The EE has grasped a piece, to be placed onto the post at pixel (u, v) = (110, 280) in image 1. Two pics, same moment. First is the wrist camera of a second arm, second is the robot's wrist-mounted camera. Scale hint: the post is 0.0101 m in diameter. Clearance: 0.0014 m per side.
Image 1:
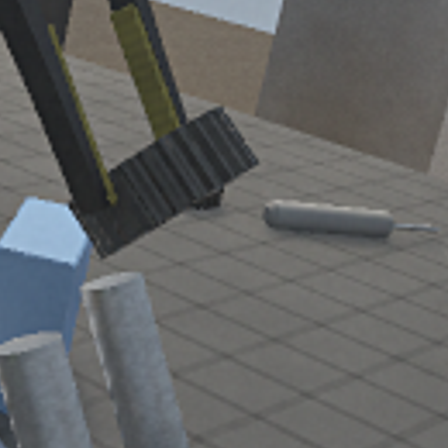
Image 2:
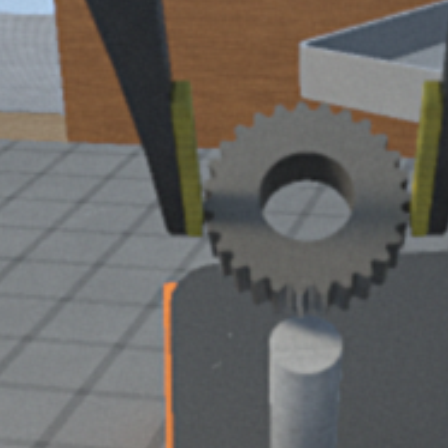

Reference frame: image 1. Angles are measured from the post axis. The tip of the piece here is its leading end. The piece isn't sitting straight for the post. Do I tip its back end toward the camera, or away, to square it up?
Toward
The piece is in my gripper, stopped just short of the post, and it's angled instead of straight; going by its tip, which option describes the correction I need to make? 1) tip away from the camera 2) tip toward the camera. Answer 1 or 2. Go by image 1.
1
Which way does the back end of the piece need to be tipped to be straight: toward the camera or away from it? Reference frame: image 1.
The back end needs to be tipped toward the camera.
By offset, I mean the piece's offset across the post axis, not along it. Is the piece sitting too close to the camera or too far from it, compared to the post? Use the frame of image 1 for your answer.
Too close
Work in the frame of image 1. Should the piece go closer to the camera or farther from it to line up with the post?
Farther
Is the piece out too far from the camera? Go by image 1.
No
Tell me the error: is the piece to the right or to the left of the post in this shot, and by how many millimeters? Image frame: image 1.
To the right, 13.1 millimeters
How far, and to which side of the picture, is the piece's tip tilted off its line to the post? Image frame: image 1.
17.5° to the right
